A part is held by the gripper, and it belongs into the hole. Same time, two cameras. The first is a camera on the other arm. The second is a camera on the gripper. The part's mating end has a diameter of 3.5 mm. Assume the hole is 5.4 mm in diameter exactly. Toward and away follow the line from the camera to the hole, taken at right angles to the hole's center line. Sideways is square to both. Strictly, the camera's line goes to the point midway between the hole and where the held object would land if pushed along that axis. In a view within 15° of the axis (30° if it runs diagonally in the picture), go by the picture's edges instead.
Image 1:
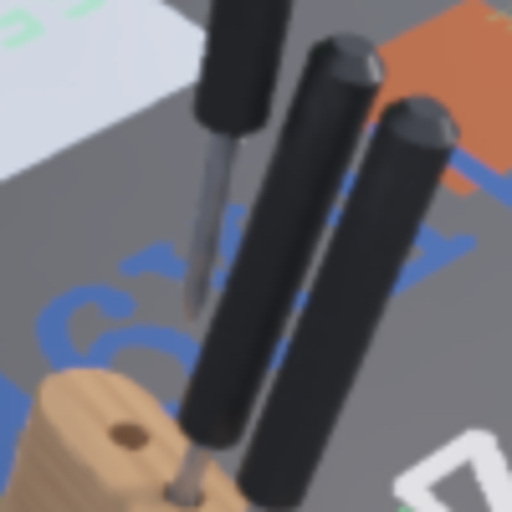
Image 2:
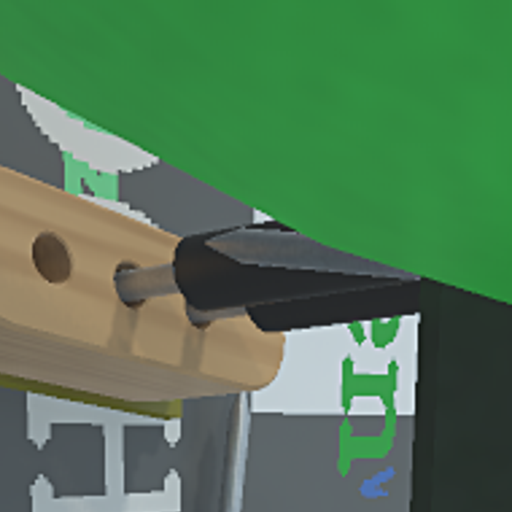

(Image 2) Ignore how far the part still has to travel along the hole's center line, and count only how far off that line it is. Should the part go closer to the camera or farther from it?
Closer
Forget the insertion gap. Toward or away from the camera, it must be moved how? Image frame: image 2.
Toward the camera
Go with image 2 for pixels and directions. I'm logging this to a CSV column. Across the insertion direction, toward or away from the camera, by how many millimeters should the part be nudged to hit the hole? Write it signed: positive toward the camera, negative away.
3.2
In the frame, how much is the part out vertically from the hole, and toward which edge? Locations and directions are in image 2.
1.2 mm, toward the bottom edge
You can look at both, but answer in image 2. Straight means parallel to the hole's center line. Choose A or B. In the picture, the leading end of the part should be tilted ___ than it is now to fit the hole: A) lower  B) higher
A
